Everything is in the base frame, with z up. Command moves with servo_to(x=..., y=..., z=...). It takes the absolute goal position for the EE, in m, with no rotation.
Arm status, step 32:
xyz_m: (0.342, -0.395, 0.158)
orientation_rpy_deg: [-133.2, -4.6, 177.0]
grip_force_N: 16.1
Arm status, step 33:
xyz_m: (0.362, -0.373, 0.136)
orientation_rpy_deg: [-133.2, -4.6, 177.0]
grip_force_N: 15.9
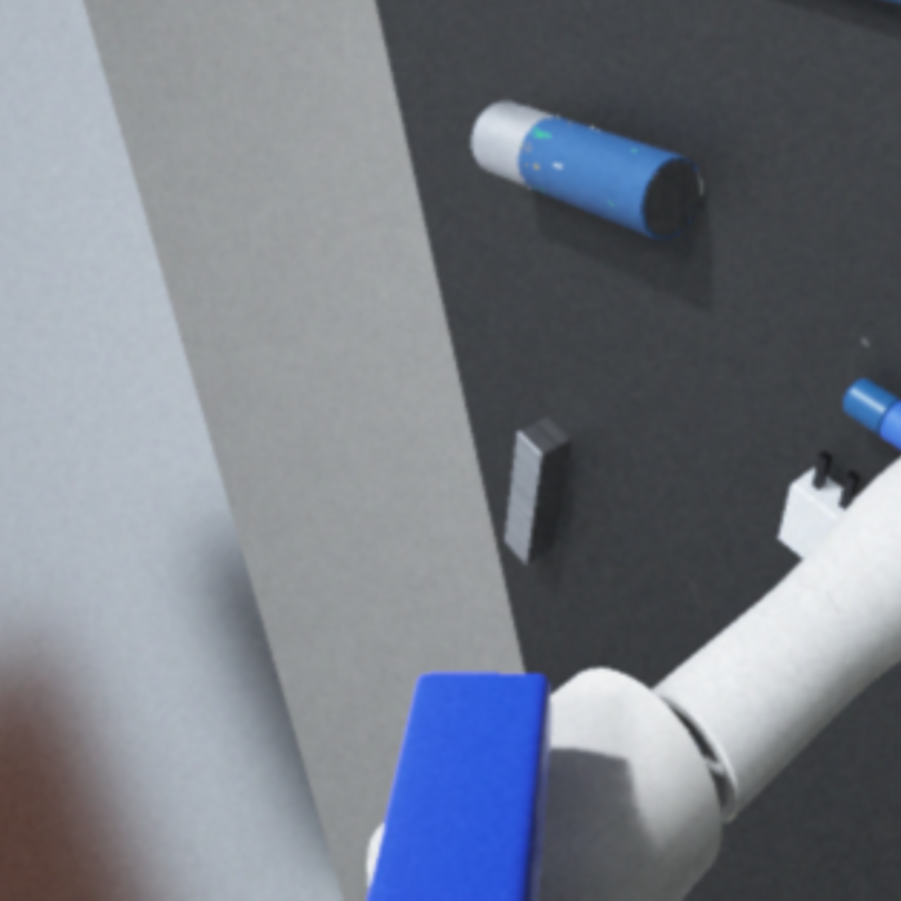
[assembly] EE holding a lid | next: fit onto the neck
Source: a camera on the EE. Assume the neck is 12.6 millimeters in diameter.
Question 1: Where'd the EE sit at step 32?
(0.342, -0.395, 0.158)

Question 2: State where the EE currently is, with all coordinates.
(0.362, -0.373, 0.136)

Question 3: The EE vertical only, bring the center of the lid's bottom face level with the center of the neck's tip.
servo_to(x=0.362, y=-0.373, z=0.132)
